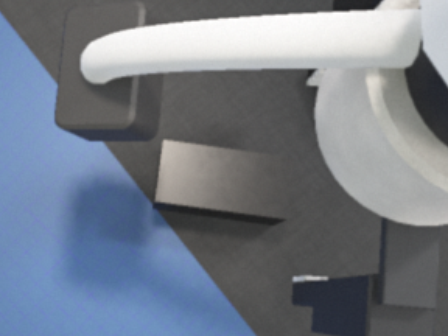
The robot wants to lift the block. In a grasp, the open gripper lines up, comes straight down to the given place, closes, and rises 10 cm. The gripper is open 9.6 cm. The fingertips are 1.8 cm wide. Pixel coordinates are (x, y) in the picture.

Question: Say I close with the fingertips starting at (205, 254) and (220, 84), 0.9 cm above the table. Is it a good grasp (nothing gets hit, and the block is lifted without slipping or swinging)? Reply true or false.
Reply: true
